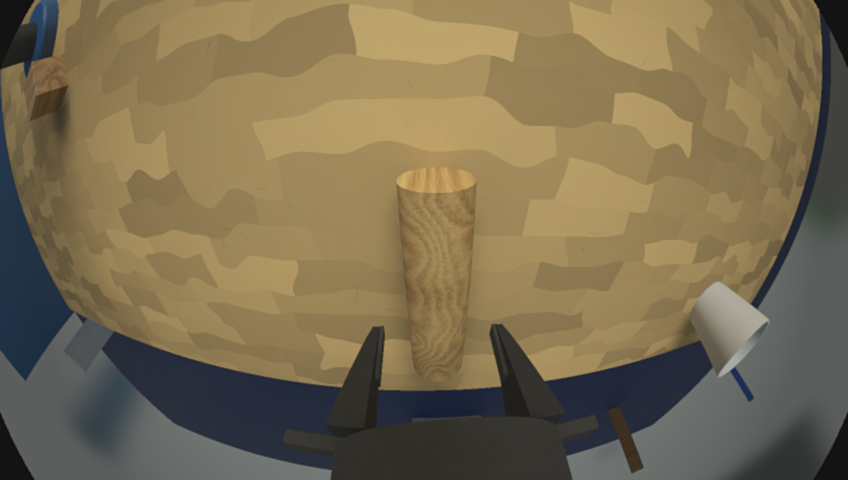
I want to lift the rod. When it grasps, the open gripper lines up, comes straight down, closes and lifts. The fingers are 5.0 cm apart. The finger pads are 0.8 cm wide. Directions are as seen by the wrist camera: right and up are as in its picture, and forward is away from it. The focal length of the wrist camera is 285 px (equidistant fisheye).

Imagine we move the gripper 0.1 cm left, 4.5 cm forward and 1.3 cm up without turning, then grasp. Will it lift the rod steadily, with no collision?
Yes.
